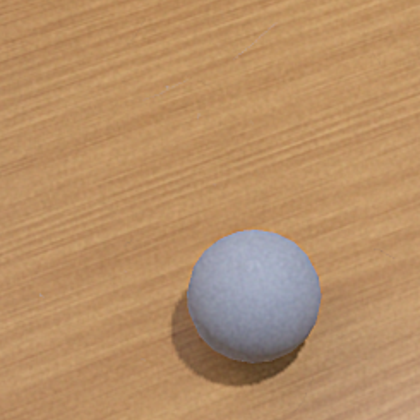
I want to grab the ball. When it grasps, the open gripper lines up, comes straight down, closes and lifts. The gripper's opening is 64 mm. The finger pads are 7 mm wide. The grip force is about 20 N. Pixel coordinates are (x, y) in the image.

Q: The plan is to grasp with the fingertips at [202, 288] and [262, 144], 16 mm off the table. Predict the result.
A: A finger hits the ball on the way in.
